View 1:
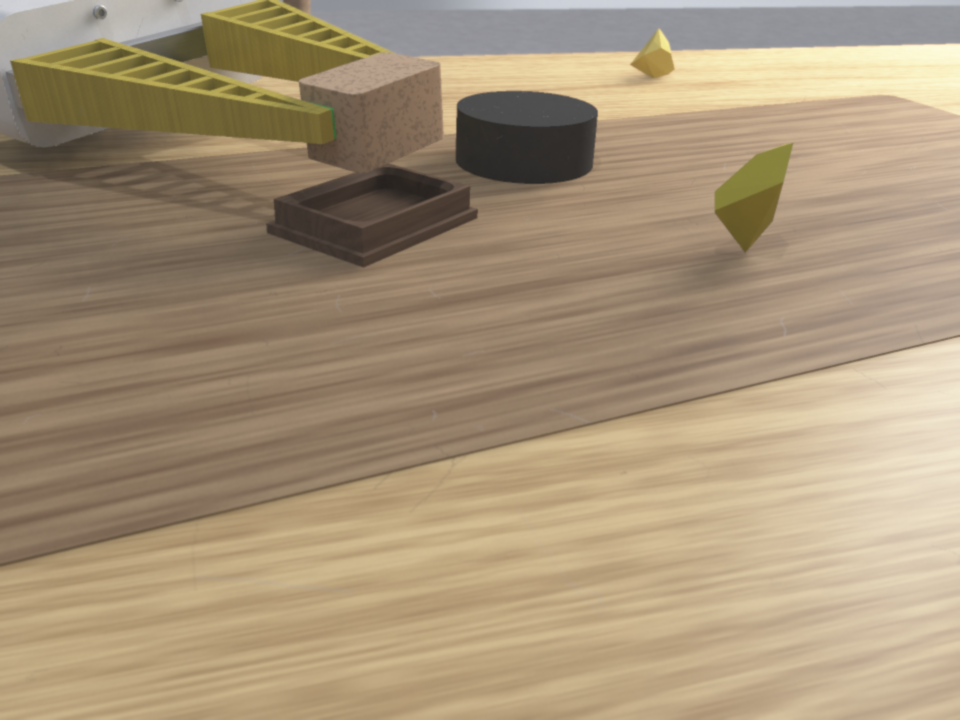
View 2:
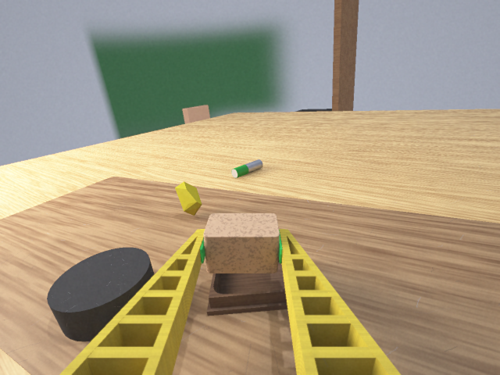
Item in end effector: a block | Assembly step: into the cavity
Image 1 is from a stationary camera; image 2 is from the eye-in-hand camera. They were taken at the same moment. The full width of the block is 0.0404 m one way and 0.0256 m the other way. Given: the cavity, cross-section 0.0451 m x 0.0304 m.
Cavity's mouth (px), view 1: [374, 192]
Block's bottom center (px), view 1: [377, 147]
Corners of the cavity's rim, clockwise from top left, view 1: [290, 198], [386, 166], [454, 186], [361, 221]
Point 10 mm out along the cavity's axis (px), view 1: [374, 162]
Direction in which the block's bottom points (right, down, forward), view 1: [0.02, 0.84, 0.54]
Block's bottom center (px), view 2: [243, 258]
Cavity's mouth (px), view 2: [253, 271]
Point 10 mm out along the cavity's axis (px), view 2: [252, 258]
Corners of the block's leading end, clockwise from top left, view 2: [212, 245], [274, 245], [278, 273], [205, 273]
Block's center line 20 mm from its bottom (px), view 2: [242, 230]
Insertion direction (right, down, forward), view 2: [0.09, 0.92, 0.37]
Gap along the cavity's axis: 0.0129 m
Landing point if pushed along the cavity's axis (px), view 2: [245, 275]
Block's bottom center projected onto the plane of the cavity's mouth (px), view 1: [378, 185]
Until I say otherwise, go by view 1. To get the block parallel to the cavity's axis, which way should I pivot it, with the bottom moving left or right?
Left
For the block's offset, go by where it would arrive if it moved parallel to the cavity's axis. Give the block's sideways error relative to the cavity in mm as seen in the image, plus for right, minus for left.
+1.1 mm
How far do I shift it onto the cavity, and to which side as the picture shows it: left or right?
1.1 mm to the left
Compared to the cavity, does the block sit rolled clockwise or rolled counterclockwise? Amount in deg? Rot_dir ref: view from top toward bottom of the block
Clockwise, 1°
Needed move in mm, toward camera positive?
6.4 mm
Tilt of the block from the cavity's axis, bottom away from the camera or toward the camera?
Away
